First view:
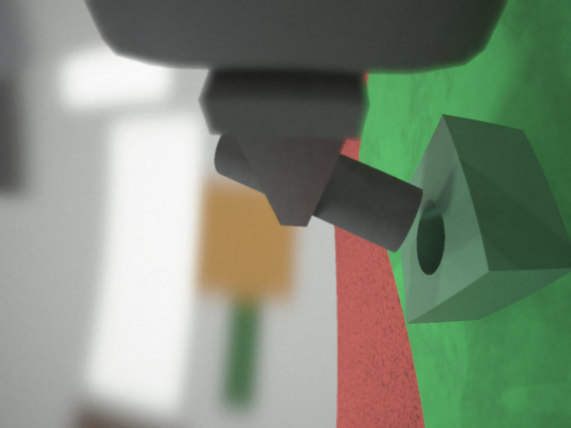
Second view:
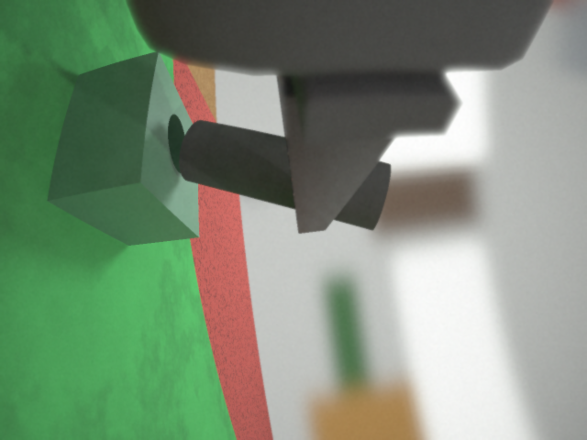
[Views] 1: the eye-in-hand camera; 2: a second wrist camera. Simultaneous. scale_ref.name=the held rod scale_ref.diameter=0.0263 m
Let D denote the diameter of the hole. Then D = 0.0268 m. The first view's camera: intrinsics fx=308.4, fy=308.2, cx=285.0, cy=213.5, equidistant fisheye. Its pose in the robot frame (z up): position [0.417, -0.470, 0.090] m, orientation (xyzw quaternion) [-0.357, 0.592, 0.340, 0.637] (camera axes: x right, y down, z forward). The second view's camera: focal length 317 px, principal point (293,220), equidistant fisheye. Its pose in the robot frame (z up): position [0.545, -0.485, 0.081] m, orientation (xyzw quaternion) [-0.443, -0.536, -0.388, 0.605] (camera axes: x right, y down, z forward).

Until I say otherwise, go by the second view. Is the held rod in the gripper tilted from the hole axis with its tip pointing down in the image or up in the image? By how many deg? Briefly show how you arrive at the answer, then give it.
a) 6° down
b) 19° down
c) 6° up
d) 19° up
Tip at (195,150)
50 mm back along its center line: (312,178)
If it were straight, that would be at (314,135)
The difference has a component of 40.0 px down in the image
At about 2.5 px/mm, that's 40.0 / 2.5 = 16.0 mm
Its tail end leans asin(16.0 / 50) = 19° that way, so its tip points up in the image
Final answer: d

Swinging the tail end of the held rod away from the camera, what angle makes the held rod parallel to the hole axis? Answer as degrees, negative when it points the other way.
15

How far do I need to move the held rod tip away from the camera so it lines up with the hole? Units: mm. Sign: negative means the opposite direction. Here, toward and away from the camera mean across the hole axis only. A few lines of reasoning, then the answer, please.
The second view: tip at (195,150), hole at (178,143)
The first view: tip at (408,220), hole at (429,240)
Let g be the gap along the axis, d the offset away from the second view's camera, and s the offset downward in the second view
s ≈ 4.3 mm
In the second view it looks 6.9 mm out along the axis: 0.96 g + 0.29 d = 6.9
In the first view it looks -6.9 mm across the axis (down is positive): 0.87 d - 0.49 s = -6.9
Solving: g = 8.9 mm, d = -5.5 mm
Final answer: 5.5

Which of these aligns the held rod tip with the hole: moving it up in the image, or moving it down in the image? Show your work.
Tip at (195,150), hole at (178,143)
Gap along the axis ≈ 8.9 mm
Pushed straight in, it lands at (175,154)
Its miss has a component of 9.8 px down in the image
Scale that way ≈ 2.3 px/mm
Offset = 9.8 / 2.3 = 4.3 mm
Final answer: Up
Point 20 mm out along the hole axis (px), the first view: (380,238)
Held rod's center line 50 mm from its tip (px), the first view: (290,169)
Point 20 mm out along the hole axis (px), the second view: (222,136)
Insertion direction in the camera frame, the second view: [-0.99, 0.12, -0.03]
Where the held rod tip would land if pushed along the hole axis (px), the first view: (428,222)
